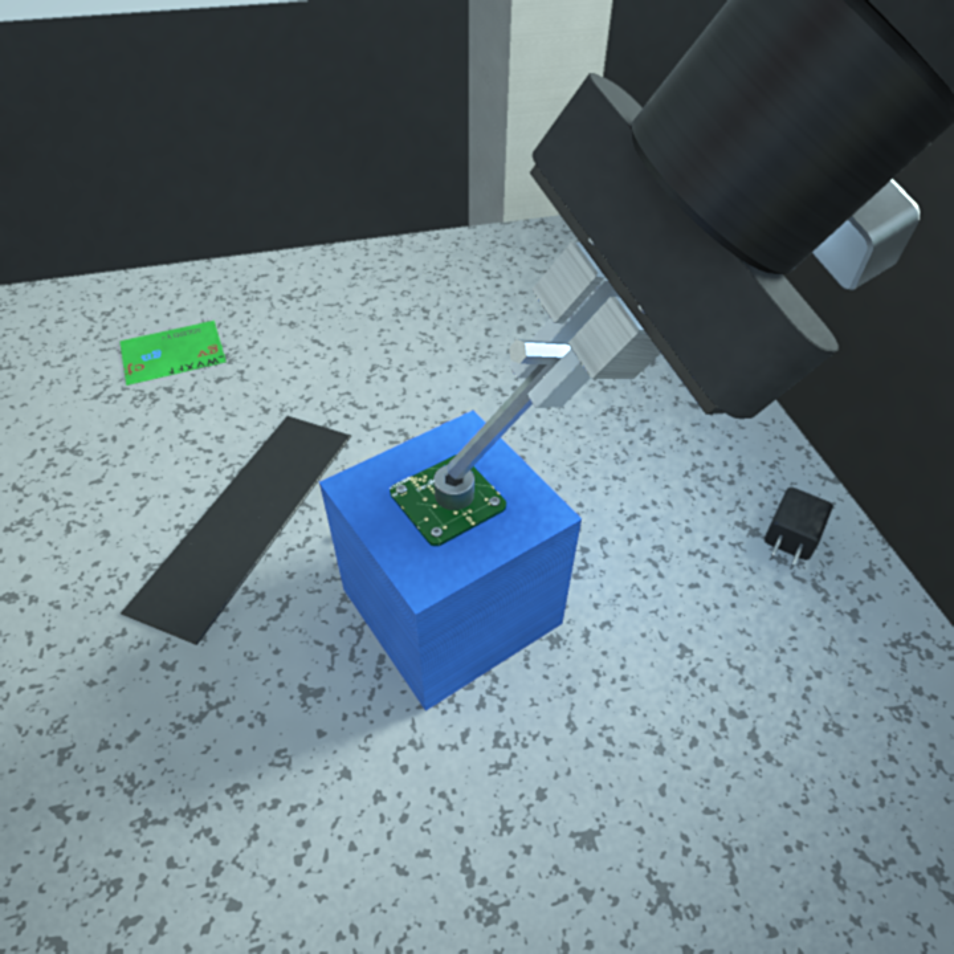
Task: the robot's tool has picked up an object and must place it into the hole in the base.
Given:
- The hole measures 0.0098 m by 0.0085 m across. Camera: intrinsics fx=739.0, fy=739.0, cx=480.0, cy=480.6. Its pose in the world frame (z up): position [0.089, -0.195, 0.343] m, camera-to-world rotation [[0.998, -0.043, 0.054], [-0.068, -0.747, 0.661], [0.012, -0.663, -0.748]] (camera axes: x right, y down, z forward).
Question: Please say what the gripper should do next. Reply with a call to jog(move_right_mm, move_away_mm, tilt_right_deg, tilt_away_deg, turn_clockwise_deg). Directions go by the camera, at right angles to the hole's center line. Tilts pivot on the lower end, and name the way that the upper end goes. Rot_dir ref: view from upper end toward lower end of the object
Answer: jog(-0.1, 0.0, -33, 0, -1)
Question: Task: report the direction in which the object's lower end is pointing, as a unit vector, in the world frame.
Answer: [-0.55, 0.01, -0.84]
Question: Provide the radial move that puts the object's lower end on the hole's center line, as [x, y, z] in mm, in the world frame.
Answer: [-0.1, 0.0, 0.0]
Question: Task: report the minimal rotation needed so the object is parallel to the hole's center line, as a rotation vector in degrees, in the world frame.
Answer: [-1, -33, 0]
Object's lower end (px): [454, 472]
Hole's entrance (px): [454, 478]
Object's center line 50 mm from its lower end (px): [515, 406]
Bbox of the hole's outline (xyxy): [445, 471, 463, 485]
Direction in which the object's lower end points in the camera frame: [-0.56, 0.57, 0.60]
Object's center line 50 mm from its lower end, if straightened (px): [452, 393]
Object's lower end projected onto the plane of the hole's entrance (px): [454, 478]
